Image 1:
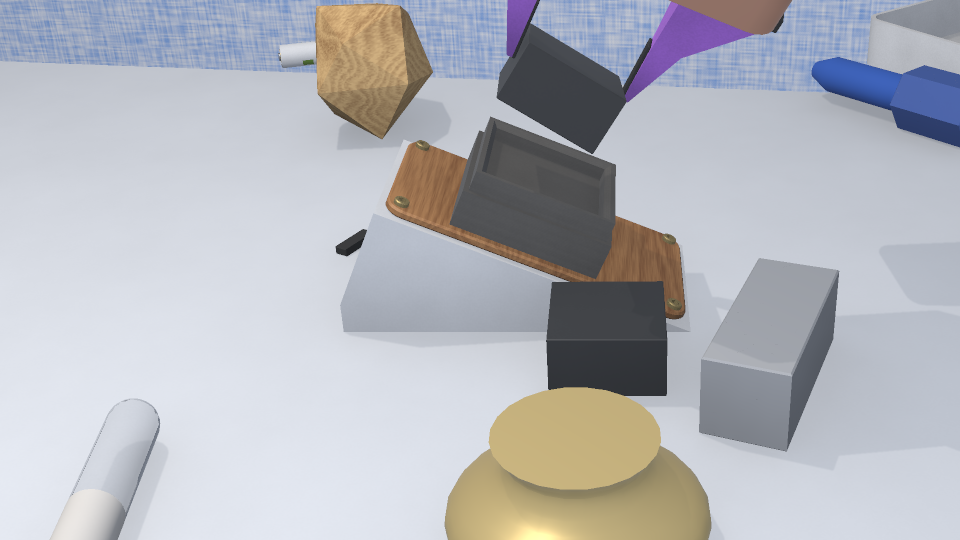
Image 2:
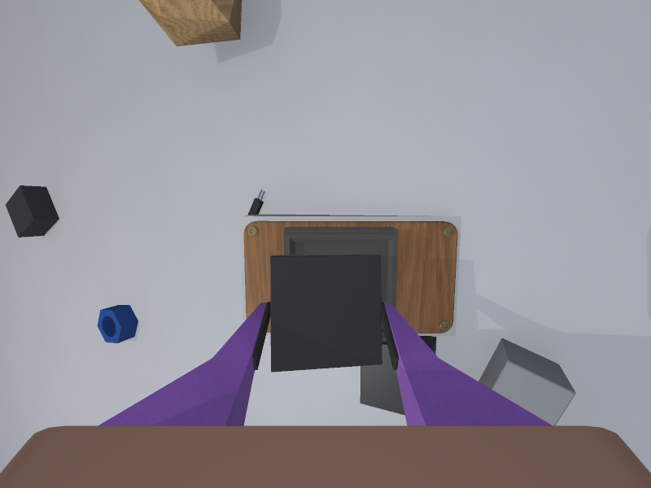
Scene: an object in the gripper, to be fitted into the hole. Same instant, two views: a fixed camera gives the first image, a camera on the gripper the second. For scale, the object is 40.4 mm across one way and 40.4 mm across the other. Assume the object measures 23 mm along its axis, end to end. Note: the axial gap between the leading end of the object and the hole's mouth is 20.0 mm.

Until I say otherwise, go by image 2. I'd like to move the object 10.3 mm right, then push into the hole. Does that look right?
No. Tilt the object's tail end 9.6 degrees left and 7.9 degrees down in the image, pivoting on its leading end. Then make that move, and slide it straight in.
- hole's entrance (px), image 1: [549, 167]
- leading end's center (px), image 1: [544, 113]
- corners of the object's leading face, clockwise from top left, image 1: [499, 74], [587, 126], [592, 154], [496, 98]
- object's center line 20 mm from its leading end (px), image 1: [572, 67]
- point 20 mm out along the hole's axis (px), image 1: [569, 122]
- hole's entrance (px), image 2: [340, 288]
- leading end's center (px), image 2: [319, 301]
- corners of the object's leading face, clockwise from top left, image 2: [271, 255], [363, 254], [364, 346], [271, 351]
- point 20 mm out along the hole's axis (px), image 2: [342, 300]
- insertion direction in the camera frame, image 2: [0.01, -0.12, 0.99]
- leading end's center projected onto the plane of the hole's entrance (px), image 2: [320, 289]
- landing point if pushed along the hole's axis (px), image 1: [524, 158]
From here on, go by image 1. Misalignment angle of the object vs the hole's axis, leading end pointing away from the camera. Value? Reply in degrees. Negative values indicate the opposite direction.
-9.0
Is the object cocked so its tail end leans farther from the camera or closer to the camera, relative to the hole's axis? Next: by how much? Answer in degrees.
farther, 9.0 degrees
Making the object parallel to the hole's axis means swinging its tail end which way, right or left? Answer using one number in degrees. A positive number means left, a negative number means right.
8.7
